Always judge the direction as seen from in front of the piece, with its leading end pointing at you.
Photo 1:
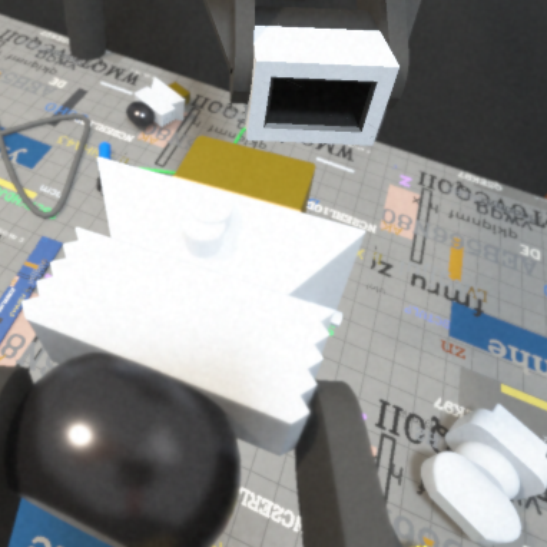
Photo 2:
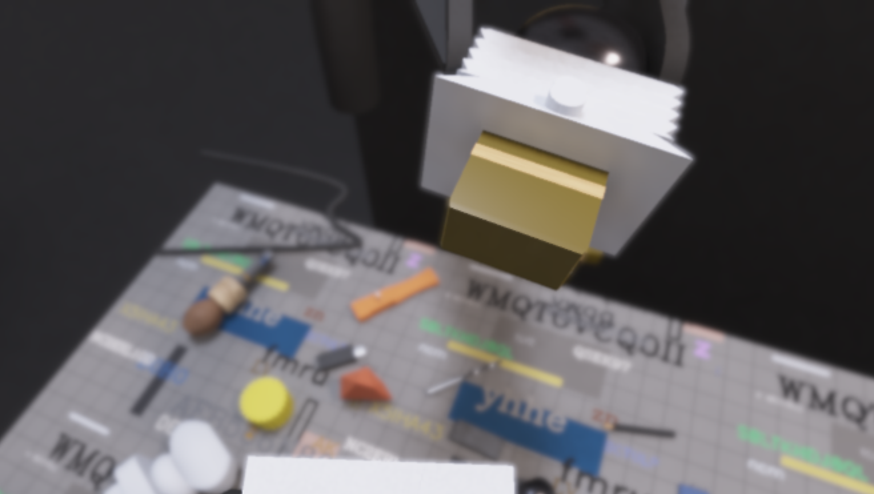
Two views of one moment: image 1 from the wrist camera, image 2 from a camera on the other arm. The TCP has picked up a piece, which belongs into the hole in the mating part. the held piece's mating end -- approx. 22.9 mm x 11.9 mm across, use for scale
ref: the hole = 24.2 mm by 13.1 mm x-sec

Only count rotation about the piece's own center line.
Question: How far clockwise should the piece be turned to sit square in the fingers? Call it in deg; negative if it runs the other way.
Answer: -3
